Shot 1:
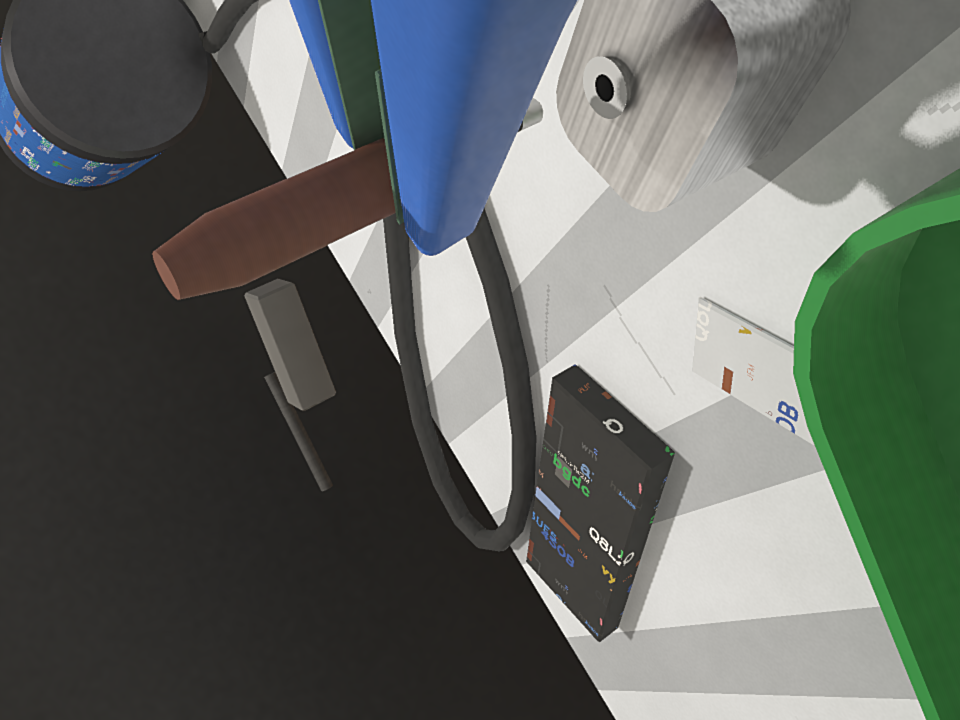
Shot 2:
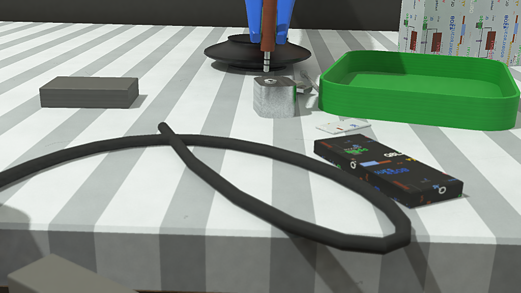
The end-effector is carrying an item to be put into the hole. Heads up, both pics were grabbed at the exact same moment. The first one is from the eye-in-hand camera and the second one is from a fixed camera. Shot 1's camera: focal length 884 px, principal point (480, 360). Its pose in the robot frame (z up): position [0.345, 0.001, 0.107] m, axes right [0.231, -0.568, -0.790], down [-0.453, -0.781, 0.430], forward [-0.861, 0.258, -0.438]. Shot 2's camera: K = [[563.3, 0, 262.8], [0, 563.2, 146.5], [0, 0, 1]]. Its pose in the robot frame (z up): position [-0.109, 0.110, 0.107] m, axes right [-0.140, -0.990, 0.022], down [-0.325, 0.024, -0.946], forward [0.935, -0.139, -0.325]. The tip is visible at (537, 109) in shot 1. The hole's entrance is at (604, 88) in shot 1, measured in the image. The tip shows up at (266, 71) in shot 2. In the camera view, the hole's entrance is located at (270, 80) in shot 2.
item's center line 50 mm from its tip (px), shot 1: (209, 256)
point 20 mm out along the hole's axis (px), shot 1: (488, 135)
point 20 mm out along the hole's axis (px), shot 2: (271, 51)
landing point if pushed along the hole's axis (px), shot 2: (265, 82)
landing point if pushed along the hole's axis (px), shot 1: (575, 93)
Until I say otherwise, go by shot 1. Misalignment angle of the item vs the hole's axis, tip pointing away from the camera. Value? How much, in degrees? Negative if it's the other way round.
0.8
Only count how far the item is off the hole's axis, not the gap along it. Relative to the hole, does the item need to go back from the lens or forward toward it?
Forward toward the lens, 6.2 mm.
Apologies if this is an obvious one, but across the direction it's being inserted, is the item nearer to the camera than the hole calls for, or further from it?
further
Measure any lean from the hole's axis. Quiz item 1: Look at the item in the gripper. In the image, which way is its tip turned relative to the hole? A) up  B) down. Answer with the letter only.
A
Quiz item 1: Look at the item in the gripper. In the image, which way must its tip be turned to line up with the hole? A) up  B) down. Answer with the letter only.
B
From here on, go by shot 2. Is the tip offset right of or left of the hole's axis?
left
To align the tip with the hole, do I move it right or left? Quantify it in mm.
right, 3.1 mm
